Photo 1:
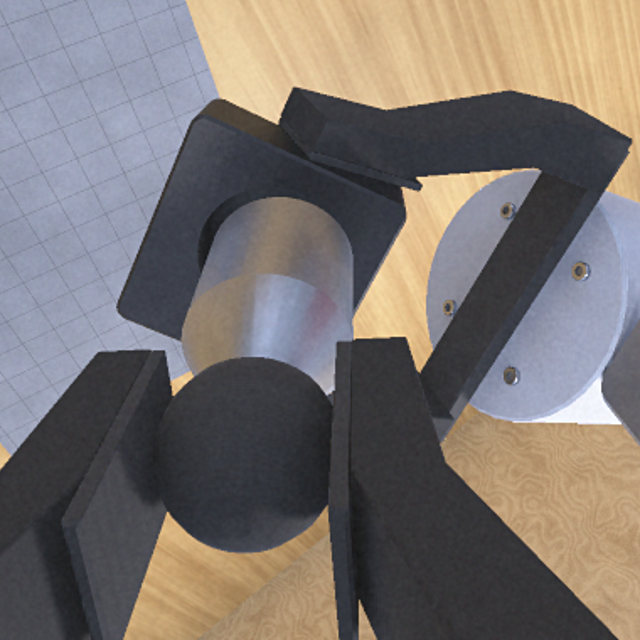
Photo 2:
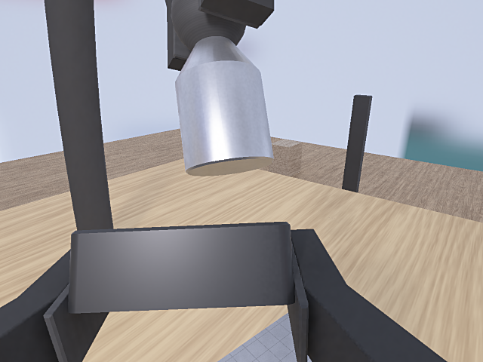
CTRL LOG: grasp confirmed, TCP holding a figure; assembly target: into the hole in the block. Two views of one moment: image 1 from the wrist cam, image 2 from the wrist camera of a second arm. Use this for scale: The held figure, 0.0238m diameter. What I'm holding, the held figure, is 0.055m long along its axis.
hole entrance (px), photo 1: (273, 258)
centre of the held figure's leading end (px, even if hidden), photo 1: (282, 259)
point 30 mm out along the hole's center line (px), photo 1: (251, 336)
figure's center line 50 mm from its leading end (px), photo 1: (243, 492)
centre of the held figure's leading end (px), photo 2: (230, 168)
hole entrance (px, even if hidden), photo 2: (204, 227)
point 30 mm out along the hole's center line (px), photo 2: (202, 118)
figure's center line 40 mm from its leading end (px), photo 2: (211, 29)
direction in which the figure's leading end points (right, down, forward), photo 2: [0.14, 0.98, -0.11]
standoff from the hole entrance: 15.3 mm
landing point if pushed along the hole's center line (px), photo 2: (232, 225)
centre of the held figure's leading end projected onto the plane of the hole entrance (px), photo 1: (290, 227)
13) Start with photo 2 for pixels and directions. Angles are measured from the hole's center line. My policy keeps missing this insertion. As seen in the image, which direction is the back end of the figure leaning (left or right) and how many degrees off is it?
Left, 6 degrees
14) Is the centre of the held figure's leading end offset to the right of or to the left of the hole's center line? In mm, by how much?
right, 7.3 mm
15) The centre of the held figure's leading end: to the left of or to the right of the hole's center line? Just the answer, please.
right
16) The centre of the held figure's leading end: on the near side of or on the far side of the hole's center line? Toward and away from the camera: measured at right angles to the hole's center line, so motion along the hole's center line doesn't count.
near side
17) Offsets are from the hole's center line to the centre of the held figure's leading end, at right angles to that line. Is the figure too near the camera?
Yes
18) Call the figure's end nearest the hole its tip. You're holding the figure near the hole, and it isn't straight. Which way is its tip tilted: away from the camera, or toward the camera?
away
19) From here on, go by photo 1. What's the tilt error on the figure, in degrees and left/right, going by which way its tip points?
2° left
